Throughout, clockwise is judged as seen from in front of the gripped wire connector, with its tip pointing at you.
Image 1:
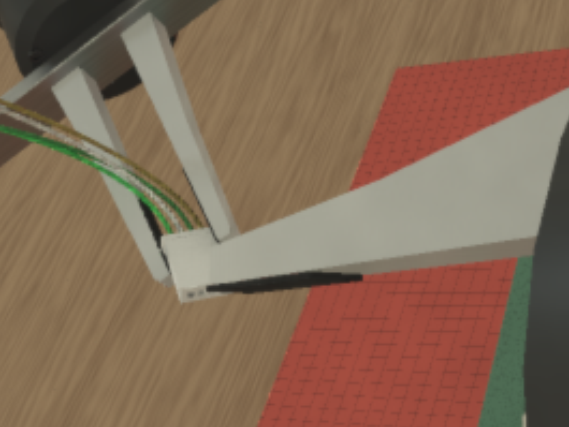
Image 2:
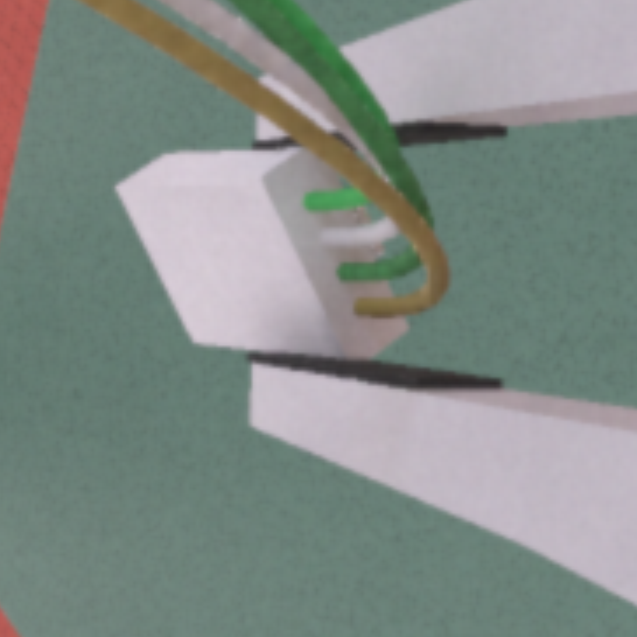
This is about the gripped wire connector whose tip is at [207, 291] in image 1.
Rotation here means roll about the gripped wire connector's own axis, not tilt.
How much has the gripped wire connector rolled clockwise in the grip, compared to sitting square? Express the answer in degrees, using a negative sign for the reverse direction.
31.9
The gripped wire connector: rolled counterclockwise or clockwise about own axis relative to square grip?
Clockwise
